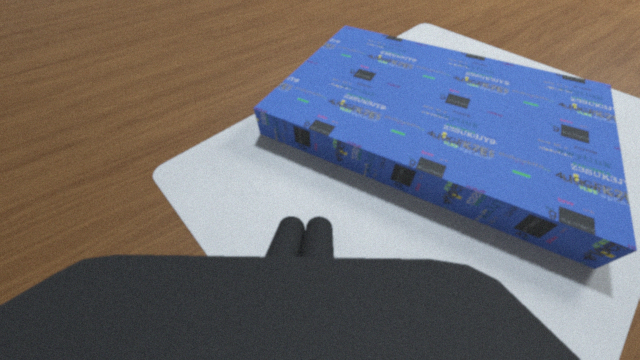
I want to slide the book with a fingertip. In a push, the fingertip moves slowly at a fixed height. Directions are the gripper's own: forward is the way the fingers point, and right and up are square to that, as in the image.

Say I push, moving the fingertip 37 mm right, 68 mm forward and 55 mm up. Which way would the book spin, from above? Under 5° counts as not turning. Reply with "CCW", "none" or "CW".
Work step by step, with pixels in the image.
The push goes from (305, 232) to (366, 115).
In the image, it goes mostly up.
The center of mass is at (431, 109). Projected to the push's height, it's at (433, 105).
The push's line passes left of the center of mass.
Pushing up, left of the center of mass, turns it clockwise.
Answer: CW
